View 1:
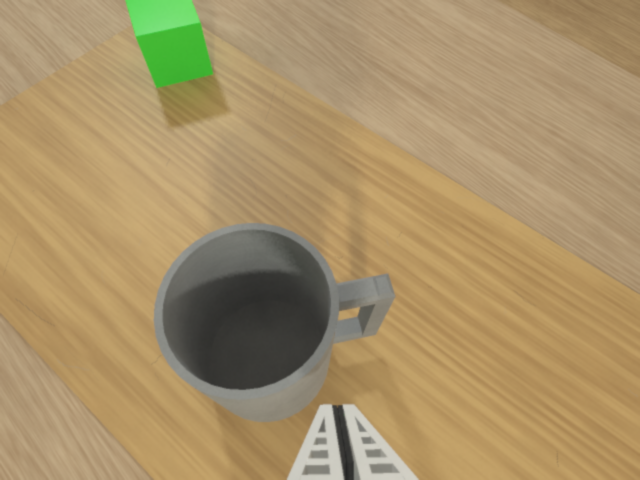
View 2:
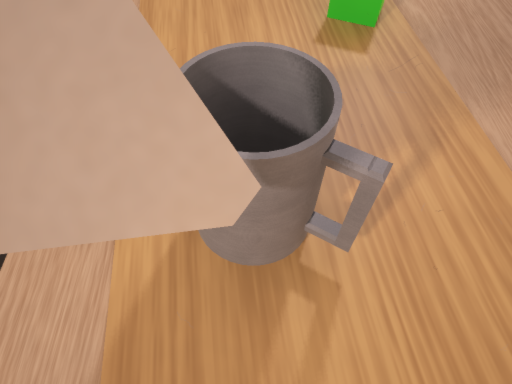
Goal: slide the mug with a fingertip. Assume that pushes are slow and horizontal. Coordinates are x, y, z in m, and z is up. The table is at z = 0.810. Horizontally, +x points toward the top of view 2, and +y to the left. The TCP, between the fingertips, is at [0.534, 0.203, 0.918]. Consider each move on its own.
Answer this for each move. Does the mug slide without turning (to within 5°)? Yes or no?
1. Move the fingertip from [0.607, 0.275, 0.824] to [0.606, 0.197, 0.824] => No
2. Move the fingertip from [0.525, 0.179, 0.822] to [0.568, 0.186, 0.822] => Yes
